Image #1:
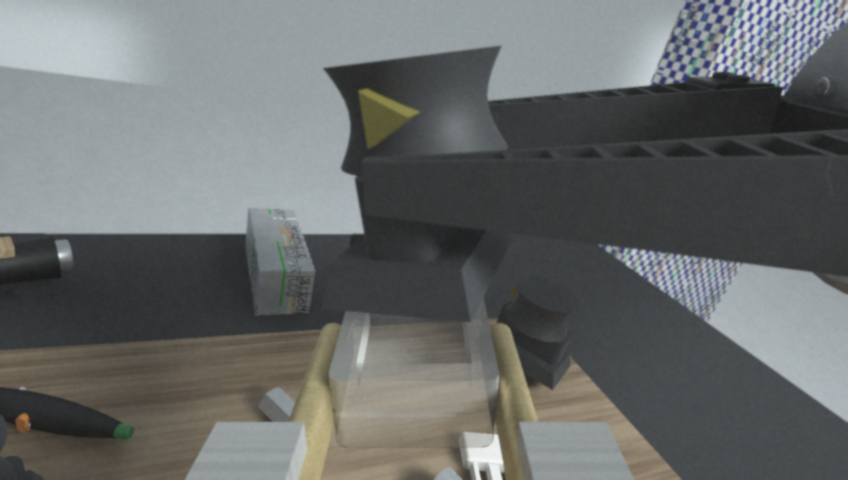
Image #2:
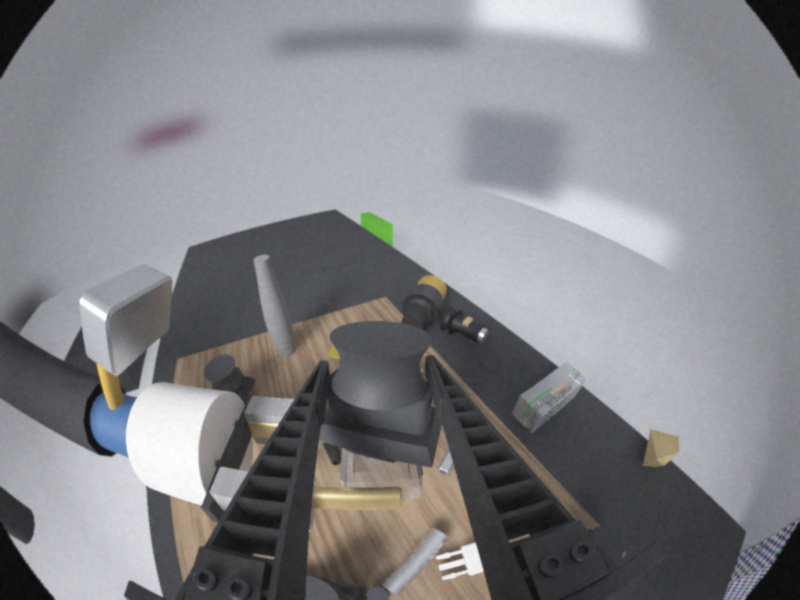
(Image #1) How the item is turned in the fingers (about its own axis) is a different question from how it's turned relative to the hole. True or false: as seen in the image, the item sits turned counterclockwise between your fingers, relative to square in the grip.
False

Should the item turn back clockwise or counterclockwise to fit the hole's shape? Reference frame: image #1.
counterclockwise

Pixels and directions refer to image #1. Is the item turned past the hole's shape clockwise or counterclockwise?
clockwise

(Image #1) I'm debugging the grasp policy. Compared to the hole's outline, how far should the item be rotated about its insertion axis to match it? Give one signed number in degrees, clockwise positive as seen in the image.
-20°

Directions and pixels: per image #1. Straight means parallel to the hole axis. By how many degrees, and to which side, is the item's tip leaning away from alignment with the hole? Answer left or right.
7 degrees, right

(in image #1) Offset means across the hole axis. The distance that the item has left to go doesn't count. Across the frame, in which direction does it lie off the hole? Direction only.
right

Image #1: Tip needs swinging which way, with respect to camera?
Away from the camera.

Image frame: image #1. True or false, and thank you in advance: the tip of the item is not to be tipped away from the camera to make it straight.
False
